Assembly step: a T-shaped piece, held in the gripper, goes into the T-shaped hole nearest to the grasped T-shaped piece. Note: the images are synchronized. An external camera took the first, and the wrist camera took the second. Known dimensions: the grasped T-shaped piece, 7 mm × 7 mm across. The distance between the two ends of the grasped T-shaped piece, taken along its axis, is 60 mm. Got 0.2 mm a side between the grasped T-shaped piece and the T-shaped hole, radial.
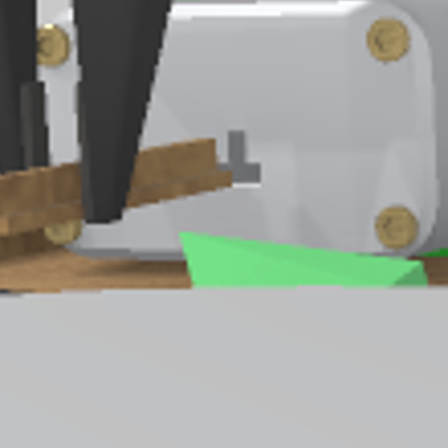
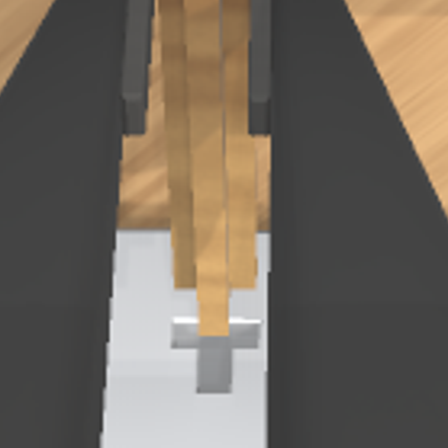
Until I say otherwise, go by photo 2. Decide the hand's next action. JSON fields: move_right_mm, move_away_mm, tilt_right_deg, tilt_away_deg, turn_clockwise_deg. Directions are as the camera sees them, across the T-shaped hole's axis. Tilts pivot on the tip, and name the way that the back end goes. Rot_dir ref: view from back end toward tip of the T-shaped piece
{"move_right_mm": -0.1, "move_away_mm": 0.0, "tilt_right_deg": 1, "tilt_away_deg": 0, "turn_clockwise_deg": 0}
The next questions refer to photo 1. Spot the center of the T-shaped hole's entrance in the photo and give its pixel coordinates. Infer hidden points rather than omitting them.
[236, 157]
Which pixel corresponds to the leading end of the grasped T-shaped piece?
[210, 162]
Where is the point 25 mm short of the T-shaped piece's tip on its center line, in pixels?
[122, 179]
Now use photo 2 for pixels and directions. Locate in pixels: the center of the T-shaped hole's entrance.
[215, 355]
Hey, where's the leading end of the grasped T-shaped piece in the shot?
[214, 302]
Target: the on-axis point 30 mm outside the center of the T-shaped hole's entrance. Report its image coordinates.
[211, 125]
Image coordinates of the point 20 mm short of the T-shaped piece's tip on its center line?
[209, 146]
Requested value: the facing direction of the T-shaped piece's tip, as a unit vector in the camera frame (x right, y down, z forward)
[0.00, 0.73, 0.68]
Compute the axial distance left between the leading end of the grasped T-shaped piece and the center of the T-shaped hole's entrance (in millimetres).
8
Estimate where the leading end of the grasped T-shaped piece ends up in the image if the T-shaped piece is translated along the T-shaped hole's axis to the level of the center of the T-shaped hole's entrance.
[215, 356]
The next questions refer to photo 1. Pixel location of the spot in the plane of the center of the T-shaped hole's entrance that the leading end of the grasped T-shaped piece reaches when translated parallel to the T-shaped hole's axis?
[236, 157]
